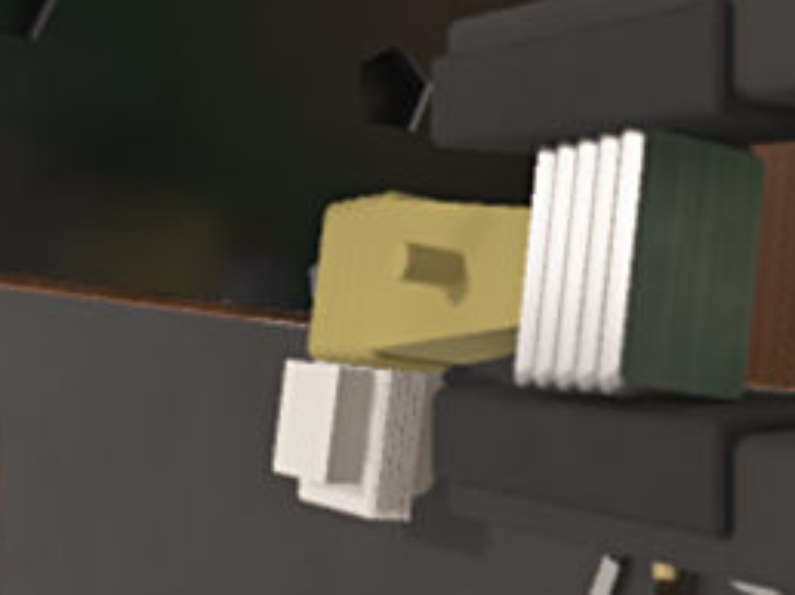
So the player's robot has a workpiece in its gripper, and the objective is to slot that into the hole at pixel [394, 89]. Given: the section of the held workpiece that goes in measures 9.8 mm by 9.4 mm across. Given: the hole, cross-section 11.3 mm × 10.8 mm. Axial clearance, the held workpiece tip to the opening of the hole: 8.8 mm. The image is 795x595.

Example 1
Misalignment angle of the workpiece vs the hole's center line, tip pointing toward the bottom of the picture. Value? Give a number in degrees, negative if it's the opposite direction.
3
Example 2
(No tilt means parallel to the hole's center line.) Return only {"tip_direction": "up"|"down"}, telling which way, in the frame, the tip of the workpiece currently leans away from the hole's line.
{"tip_direction": "down"}
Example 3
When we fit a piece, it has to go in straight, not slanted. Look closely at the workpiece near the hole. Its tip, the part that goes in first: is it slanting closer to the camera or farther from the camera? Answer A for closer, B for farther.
B
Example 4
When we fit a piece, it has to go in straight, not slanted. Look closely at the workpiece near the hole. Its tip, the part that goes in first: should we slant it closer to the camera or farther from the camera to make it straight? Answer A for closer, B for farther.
A
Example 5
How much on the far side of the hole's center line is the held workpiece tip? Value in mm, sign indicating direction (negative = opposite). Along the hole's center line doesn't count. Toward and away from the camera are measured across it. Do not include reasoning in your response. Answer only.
-17
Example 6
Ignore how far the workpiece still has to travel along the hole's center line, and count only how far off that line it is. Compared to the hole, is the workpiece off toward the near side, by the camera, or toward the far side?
Toward the near side, 17 mm.
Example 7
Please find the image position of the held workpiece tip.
[339, 288]
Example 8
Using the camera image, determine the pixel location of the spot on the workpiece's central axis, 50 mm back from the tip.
[556, 274]
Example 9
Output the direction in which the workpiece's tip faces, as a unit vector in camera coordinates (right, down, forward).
[-0.50, 0.04, 0.86]
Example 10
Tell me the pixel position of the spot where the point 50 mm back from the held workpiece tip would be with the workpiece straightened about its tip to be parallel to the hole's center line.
[608, 294]
